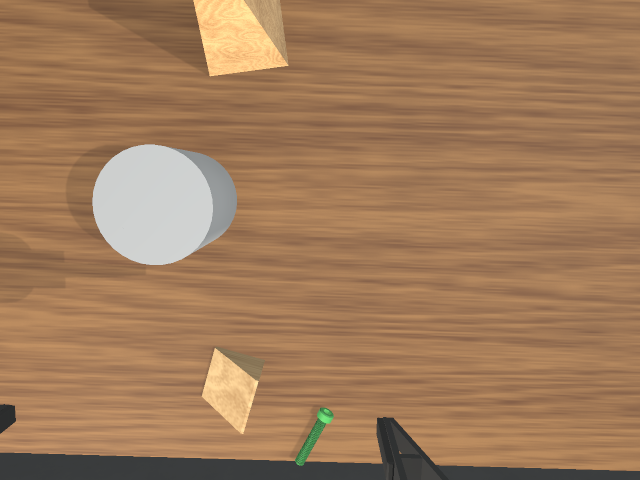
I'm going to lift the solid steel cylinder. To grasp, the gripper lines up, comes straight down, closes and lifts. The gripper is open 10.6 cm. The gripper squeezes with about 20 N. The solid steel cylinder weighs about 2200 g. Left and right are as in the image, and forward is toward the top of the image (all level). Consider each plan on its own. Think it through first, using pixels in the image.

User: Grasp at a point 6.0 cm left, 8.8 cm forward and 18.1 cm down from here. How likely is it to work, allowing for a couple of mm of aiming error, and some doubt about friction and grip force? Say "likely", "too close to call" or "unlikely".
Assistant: Open fingertips: [97, 148] and [256, 154]
Their height above the table: 2.8 cm
Way in: clear.
The fingers overlap it by 4.6 cm from their tips.
They meet a corner or a slope.
That's too steep for friction to hold.
Answer: unlikely

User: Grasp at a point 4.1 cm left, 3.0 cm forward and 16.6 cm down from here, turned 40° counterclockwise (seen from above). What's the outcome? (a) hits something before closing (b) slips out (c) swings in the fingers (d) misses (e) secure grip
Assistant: Open fingertips: [140, 289] and [265, 189]
Their height above the table: 4.3 cm
Way in: clear.
The fingers overlap it by 3.1 cm from their tips.
They meet a corner or a slope.
That's too steep for friction to hold.
Answer: b
